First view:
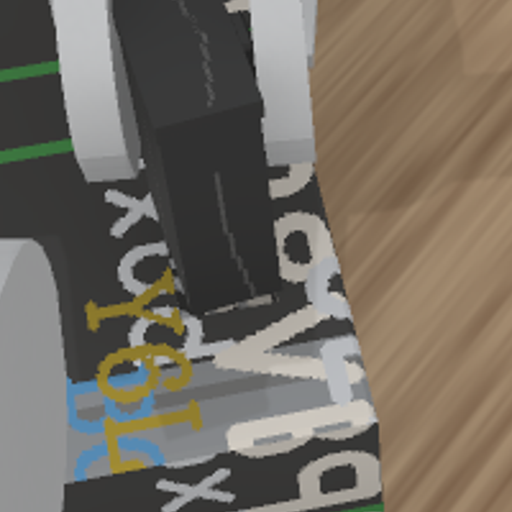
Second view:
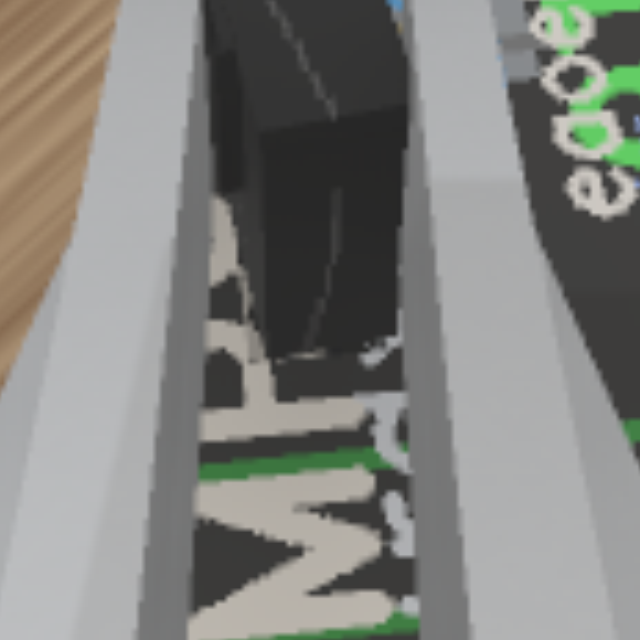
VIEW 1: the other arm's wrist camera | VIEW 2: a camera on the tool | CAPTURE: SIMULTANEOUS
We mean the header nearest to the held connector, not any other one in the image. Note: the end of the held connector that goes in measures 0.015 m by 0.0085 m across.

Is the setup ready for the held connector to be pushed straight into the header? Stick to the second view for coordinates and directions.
No. Twist the held connector 7° clockwise, as seen from its back end. Then guide it straight in.
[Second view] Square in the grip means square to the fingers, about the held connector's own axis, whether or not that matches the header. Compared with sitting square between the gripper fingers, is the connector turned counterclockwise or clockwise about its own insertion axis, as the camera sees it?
Counterclockwise
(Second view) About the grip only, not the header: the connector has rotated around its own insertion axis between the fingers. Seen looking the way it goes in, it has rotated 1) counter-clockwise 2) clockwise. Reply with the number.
1
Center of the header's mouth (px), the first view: (215, 244)
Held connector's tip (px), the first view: (215, 243)
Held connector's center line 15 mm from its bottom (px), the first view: (197, 136)
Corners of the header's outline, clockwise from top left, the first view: (156, 190), (249, 173), (278, 301), (180, 319)
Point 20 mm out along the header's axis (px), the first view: (191, 99)
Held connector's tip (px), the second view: (305, 254)
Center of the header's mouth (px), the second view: (305, 255)
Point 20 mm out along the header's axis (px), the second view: (305, 72)
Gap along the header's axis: 0.0 cm
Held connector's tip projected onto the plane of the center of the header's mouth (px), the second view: (305, 255)
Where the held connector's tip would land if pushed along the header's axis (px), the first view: (215, 244)
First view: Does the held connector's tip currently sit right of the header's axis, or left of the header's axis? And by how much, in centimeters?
0.0 cm
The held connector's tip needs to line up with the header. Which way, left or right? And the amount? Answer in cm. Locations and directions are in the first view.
0.0 cm
